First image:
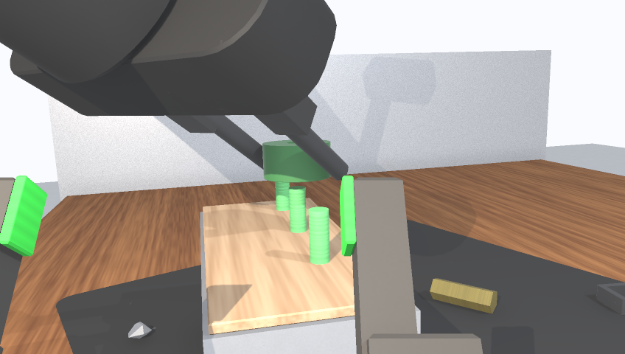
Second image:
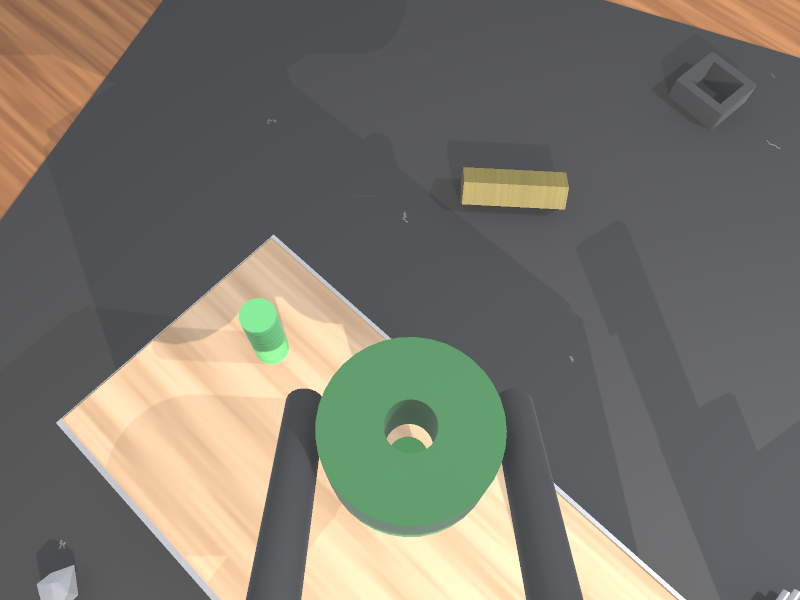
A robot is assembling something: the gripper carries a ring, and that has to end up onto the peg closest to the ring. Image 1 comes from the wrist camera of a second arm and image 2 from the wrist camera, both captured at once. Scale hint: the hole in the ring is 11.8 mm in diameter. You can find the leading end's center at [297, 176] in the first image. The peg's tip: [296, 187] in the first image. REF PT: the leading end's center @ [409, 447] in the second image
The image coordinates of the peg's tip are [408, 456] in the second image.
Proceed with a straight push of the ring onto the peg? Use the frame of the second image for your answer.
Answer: No. Move the ring 0.9 mm down in the image. Then slide it straight on.
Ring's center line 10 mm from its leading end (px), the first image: [296, 160]
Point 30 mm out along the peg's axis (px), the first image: [295, 138]
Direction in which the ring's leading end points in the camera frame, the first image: [0.03, 0.99, 0.15]
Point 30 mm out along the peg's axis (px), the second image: [412, 429]
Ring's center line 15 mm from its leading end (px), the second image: [410, 432]
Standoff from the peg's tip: 6.6 mm
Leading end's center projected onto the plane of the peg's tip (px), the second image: [408, 453]
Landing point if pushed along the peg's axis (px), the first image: [297, 187]

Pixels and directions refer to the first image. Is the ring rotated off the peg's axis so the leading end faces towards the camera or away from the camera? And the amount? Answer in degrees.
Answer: 1° towards

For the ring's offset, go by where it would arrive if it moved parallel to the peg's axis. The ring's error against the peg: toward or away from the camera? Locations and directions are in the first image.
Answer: Away

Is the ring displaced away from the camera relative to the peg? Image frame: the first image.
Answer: Yes
